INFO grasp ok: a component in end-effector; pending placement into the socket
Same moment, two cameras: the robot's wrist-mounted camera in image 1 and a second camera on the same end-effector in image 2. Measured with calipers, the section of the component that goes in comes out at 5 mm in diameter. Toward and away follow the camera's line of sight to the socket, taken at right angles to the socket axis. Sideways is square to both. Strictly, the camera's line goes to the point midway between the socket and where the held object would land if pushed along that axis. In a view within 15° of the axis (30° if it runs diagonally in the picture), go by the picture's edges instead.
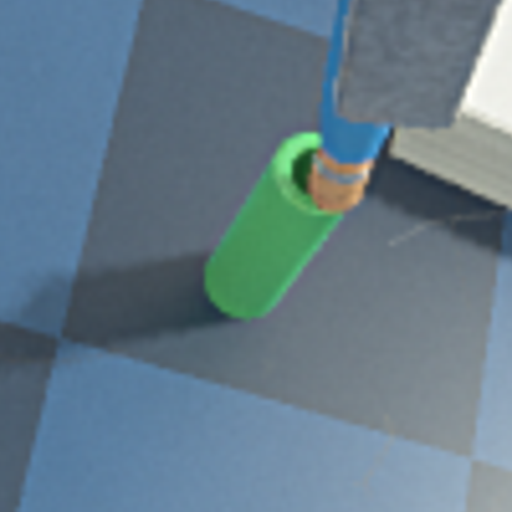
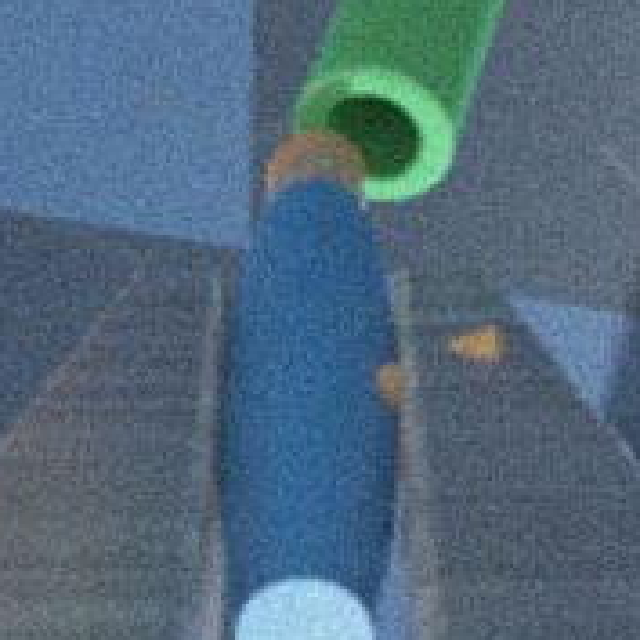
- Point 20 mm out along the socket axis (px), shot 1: [402, 50]
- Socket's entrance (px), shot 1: [318, 172]
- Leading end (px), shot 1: [332, 198]
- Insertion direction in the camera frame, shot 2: [0.23, -0.54, 0.81]
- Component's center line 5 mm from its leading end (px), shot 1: [343, 160]
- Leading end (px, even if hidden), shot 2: [316, 160]
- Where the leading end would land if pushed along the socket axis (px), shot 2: [319, 154]
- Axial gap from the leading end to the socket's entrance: 1 mm

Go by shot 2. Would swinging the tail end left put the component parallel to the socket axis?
Yes
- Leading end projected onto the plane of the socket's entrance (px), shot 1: [329, 202]

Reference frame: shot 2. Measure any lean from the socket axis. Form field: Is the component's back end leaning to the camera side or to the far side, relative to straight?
The back end leans 13.4° to the camera side.
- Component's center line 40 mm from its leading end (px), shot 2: [304, 614]
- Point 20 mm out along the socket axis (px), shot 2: [279, 382]

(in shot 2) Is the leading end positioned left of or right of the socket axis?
Left
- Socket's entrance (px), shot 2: [371, 138]

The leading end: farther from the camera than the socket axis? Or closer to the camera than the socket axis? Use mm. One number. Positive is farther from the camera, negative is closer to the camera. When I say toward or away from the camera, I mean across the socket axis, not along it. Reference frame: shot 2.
2
